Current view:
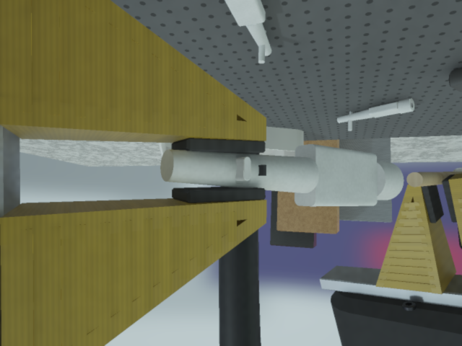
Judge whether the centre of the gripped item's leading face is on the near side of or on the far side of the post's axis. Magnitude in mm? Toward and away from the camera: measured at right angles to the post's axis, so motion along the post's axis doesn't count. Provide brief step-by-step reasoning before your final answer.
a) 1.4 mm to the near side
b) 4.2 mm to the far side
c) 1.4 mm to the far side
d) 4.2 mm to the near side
Leading end at [385, 180], post at [414, 179]
Gap along the axis ≈ 20.0 mm
Pushed straight on, it lands at [409, 179]
Its miss has a component of 4.6 px to the far side
Scale that way ≈ 3.2 px/mm
Offset = 4.6 / 3.2 = 1.4 mm
So: c

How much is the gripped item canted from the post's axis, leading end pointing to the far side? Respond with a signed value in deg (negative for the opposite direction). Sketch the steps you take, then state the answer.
If it were straight, the gripped item would be seen about 23° from end-on
It's seen about 30° from end-on
Its tail end leans 30 - 23 = 7° to the far side, so its leading end points to the near side
So: -7

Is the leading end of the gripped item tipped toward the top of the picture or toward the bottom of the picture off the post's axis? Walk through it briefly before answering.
Leading end at [385, 180]
50 mm back along its center line: [255, 171]
If it were straight, that would be at [276, 186]
The difference has a component of 17.0 px toward the top of the picture
At about 4.9 px/mm, that's 17.0 / 4.9 = 3.5 mm
Its tail end leans asin(3.5 / 50) = 4° that way, so its leading end points toward the bottom of the picture
So: down
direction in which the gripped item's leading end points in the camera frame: [0.82, 0.05, 0.57]
